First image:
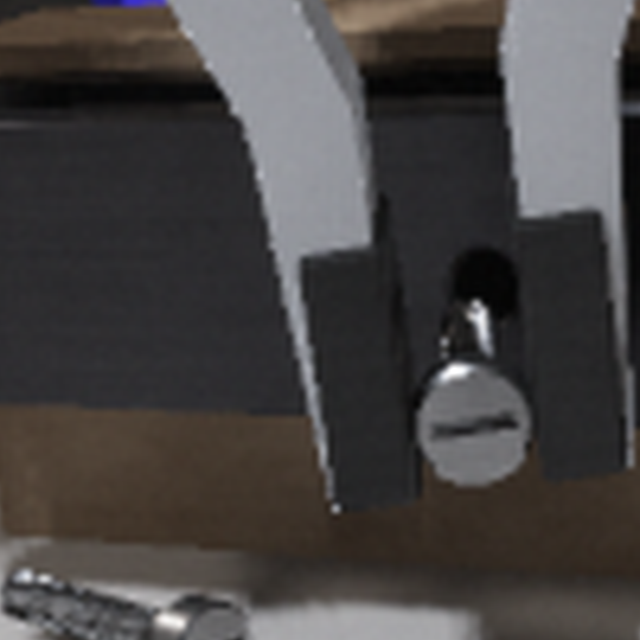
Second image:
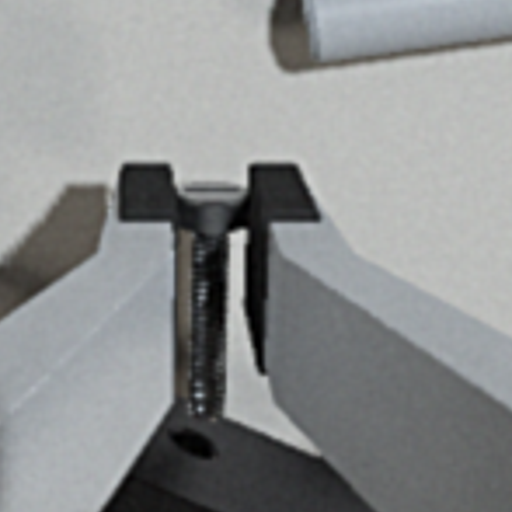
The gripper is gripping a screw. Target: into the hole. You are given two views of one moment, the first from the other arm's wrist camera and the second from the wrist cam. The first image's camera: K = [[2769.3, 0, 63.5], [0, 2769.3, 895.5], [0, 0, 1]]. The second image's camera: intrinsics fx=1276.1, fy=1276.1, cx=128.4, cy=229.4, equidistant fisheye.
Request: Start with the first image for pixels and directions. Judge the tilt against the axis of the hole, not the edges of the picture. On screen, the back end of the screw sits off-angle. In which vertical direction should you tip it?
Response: Down
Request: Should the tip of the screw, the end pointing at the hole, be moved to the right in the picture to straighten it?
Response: Yes
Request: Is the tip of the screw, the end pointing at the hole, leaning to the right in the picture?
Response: No
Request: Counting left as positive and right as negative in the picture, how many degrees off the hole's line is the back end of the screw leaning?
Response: -24°
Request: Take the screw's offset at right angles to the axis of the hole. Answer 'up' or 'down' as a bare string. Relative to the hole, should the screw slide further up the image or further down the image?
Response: up
